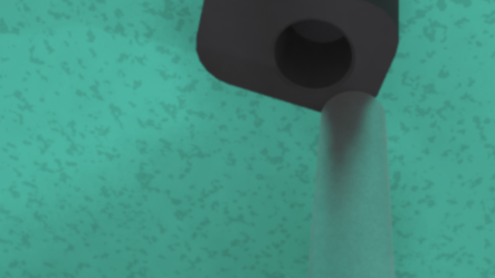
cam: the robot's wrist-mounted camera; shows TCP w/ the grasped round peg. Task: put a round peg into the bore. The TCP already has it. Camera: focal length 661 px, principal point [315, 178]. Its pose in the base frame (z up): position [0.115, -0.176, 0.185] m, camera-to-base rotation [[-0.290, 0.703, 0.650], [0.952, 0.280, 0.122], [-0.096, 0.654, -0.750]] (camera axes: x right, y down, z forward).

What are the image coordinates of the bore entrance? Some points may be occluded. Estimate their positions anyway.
[312, 57]

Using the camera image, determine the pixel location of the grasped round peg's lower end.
[353, 118]

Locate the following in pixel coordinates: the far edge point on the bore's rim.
[308, 90]

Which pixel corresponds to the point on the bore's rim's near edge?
[316, 22]

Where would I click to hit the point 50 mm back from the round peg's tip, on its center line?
[351, 239]

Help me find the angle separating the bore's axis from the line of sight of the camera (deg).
31 degrees

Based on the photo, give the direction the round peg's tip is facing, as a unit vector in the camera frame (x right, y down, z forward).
[0.05, -0.63, 0.78]

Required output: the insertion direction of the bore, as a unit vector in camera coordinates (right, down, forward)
[0.10, -0.65, 0.75]

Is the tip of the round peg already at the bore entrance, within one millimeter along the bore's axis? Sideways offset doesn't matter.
Yes

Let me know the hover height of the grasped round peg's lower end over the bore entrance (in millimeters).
0.7 mm

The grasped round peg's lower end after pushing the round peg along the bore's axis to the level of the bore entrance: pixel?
[353, 117]

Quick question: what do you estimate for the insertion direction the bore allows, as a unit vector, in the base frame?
[0.00, 0.00, -1.00]

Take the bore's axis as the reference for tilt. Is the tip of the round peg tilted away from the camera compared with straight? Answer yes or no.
yes

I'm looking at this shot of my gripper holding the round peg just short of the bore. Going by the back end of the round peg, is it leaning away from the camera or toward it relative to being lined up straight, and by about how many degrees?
Toward the camera, 2°

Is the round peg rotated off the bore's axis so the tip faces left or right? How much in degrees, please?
Left, 2 degrees

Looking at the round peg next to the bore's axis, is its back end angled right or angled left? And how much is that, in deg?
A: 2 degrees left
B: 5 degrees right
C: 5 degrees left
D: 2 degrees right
D

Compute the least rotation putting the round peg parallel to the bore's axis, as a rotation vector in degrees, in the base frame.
[2, 3, 0]

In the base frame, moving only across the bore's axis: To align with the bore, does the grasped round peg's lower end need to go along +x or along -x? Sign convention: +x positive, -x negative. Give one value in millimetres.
-15.0

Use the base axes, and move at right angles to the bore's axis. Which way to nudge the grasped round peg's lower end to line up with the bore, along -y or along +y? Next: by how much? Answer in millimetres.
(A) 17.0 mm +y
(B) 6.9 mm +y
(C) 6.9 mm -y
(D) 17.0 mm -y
D

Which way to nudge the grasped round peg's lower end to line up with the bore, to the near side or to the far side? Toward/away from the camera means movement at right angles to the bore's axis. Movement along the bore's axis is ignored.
Near side

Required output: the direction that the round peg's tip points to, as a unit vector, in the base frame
[0.05, -0.03, -1.00]
